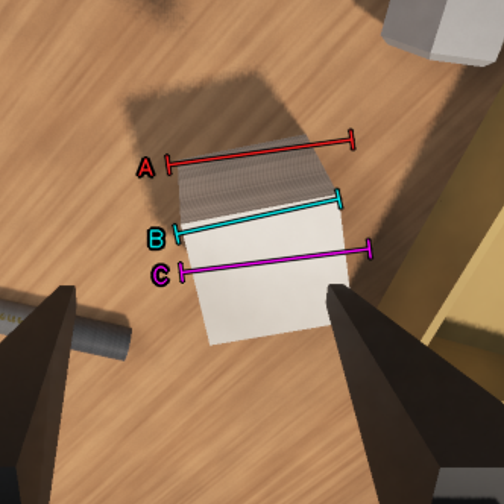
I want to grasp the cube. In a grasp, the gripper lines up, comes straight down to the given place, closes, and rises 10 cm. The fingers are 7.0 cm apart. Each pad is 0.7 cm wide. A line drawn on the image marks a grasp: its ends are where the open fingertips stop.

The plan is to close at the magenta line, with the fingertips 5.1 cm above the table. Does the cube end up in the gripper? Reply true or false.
true
